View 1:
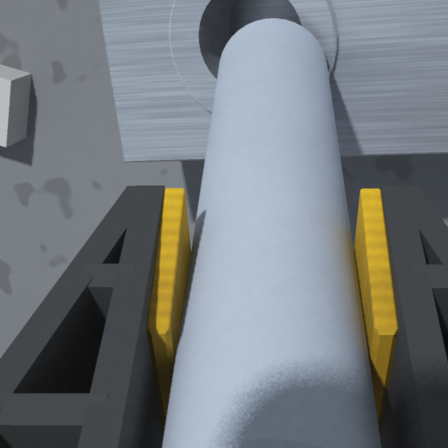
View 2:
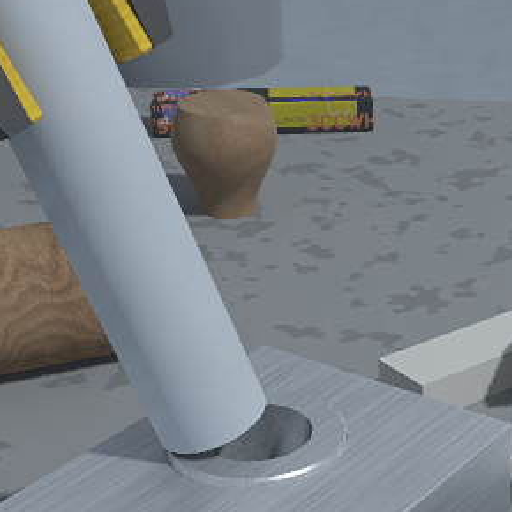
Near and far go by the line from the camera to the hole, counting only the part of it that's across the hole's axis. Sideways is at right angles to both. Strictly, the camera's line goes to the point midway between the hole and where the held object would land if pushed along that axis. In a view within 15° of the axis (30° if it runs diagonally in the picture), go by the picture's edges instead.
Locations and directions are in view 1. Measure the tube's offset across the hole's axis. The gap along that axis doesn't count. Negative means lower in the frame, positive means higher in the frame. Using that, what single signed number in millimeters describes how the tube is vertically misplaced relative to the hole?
-7 mm

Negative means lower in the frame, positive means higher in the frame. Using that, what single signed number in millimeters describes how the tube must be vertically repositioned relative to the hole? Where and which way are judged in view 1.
+7 mm

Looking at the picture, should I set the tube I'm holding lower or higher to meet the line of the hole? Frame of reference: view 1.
higher

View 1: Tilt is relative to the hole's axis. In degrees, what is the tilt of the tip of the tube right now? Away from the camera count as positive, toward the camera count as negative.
+6.6°

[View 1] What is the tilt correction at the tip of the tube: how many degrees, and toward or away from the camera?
6.6° toward the camera

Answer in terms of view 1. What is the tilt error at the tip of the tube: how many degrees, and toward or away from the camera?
6.6° away from the camera

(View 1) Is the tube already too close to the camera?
Yes

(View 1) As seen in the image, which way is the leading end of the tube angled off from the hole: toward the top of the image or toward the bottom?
top

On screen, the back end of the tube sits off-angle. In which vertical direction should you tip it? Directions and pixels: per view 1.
Up

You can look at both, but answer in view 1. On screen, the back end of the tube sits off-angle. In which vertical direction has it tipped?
Down
